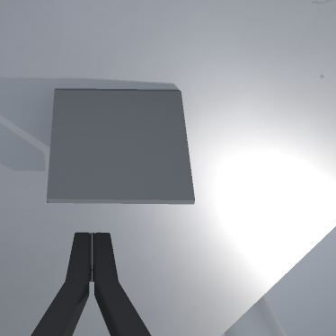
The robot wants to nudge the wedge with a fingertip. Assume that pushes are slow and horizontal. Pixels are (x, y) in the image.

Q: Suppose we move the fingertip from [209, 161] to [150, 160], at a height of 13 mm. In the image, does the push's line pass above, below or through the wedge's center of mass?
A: Below it

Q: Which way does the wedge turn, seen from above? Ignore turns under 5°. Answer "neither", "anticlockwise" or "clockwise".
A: clockwise
